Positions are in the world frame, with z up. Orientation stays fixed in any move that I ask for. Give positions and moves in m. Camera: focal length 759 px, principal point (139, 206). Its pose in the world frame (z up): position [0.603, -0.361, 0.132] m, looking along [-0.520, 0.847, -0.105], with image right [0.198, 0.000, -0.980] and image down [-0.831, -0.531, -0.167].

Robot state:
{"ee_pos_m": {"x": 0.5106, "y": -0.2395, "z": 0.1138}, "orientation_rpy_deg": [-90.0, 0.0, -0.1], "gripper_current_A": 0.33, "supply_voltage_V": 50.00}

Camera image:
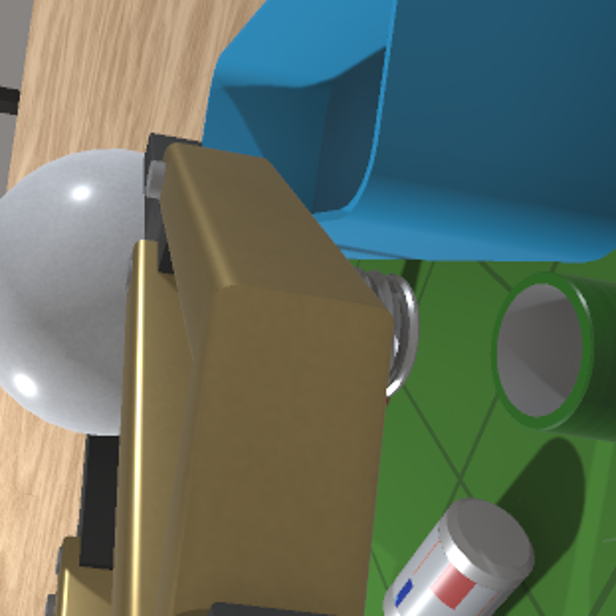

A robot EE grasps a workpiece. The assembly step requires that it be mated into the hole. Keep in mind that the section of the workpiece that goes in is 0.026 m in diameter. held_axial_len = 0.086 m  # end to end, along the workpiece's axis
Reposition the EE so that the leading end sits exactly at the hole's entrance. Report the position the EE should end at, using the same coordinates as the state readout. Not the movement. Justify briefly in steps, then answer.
Now at {"x": 0.5106, "y": -0.2395, "z": 0.1138}
Move by {"x": 0.0054, "y": -0.0037, "z": -0.0276}
x: 0.5106 + 0.0054 = 0.5160
y: -0.2395 - 0.0037 = -0.2432
z: 0.1138 - 0.0276 = 0.0862
Answer: {"x": 0.5160, "y": -0.2432, "z": 0.0862}
